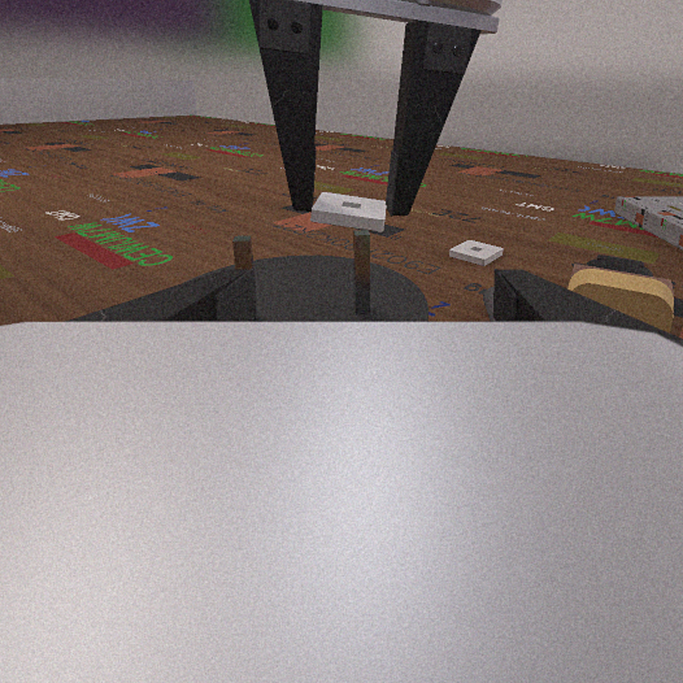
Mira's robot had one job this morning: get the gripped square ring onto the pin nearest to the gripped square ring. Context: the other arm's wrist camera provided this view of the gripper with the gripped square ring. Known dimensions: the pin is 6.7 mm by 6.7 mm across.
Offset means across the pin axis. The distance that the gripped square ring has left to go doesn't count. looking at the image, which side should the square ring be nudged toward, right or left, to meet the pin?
right

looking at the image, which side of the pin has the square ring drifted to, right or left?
left

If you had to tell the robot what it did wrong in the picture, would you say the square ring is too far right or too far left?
I'd say it's too far left.

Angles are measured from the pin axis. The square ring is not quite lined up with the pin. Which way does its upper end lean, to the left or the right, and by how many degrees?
To the right, 8°

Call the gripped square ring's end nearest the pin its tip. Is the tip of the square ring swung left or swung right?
It's swung left.

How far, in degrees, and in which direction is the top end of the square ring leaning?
8° to the right
